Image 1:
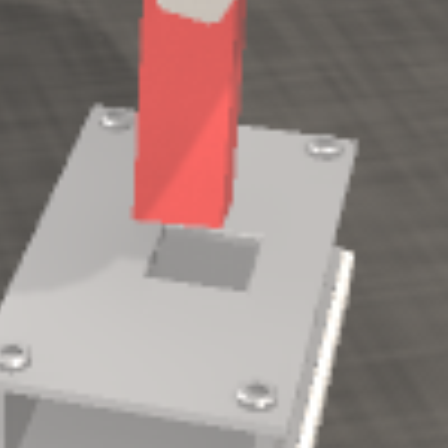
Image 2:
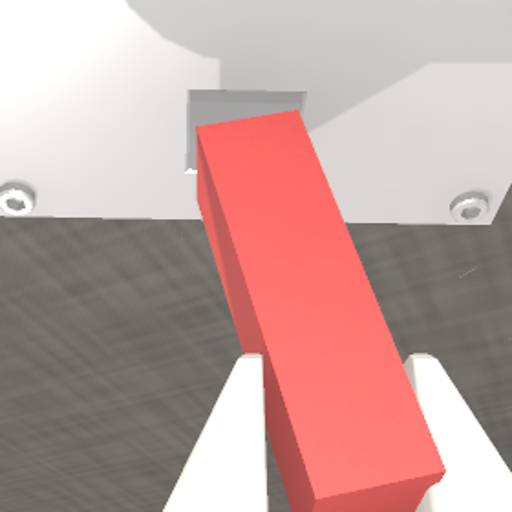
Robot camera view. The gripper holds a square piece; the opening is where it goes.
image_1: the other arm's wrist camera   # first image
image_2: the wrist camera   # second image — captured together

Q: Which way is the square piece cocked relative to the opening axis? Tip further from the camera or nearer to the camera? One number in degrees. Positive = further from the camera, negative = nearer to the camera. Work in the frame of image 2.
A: 1

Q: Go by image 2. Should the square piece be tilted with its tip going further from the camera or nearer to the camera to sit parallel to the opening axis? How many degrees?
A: 1 degree nearer

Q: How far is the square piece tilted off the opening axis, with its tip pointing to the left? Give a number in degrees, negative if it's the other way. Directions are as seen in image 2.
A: 13

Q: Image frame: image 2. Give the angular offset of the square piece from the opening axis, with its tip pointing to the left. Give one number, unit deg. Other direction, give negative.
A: 13

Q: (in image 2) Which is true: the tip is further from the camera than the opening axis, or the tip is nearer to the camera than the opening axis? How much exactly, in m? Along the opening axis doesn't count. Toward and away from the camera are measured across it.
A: 0.0041 m nearer

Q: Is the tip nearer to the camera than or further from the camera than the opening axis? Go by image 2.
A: nearer

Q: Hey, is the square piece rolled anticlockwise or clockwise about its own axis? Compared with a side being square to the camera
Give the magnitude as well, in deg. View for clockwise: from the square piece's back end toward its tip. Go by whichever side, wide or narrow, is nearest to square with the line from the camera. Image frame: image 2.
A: 16 degrees clockwise

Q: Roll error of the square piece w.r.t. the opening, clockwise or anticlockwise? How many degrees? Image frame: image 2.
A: 2 degrees anticlockwise

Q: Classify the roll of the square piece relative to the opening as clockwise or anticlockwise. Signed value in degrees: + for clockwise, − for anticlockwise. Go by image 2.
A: -2
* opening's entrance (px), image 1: [204, 256]
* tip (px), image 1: [183, 210]
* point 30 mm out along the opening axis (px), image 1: [216, 98]
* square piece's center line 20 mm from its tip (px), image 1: [190, 93]
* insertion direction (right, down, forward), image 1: [-0.02, 0.79, 0.61]
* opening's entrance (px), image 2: [243, 134]
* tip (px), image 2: [245, 157]
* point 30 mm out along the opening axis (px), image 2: [247, 295]
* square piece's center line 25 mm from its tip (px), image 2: [292, 290]
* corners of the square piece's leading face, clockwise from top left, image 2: [196, 126], [298, 109], [289, 184], [196, 200]
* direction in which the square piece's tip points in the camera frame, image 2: [-0.22, -0.85, 0.48]
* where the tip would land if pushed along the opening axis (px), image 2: [243, 114]
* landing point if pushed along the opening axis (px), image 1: [180, 253]

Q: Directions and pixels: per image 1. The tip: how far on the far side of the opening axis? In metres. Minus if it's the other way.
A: 0.0004
